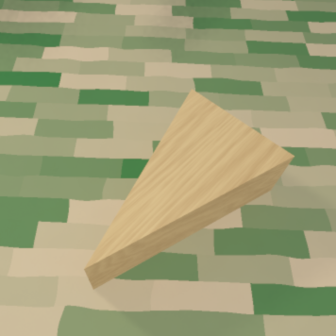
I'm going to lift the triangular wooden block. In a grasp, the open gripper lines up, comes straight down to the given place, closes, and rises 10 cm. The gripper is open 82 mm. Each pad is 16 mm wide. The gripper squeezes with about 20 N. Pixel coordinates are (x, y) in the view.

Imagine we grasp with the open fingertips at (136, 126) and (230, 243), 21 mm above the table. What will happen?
It's held firmly, and lifts cleanly.
